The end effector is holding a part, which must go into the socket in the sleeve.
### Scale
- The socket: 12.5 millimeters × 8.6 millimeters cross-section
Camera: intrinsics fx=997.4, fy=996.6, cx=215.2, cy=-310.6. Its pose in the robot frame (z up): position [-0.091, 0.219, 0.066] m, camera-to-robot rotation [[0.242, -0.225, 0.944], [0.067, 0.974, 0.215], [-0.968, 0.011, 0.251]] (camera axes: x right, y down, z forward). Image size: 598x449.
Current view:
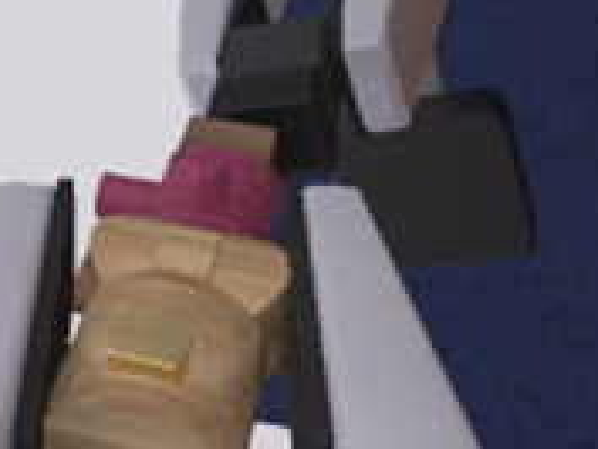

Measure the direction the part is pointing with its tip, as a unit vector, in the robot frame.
[1.00, -0.01, 0.02]
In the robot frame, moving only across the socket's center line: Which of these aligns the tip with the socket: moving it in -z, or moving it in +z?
-z
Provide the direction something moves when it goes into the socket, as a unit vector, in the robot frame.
[1.00, 0.00, 0.07]
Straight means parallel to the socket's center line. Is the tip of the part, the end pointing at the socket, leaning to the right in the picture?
Yes
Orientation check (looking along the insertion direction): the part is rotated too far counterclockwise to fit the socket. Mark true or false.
False
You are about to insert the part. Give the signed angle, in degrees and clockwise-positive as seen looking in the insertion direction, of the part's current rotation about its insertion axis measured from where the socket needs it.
+19°
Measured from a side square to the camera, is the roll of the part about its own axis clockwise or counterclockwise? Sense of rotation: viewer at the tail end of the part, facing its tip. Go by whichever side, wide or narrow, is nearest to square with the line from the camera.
counterclockwise
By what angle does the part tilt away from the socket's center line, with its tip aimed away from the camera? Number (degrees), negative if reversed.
-1
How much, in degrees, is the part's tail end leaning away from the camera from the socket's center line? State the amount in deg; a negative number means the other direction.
+1
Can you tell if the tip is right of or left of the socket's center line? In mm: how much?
5 mm left
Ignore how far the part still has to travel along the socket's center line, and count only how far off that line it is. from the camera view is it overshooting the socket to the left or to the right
to the left
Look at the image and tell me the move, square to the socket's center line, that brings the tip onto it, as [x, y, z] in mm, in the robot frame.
[0.3, 1.8, -4.8]
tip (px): (232, 146)
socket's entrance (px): (269, 144)
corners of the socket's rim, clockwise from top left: (220, 124), (303, 111), (319, 164), (236, 175)
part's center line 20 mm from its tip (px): (199, 255)
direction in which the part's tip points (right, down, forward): [0.22, -0.23, 0.95]
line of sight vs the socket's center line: 38°
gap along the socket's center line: 3 mm
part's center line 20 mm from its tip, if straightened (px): (205, 255)
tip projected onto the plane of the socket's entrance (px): (236, 131)
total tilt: 2°
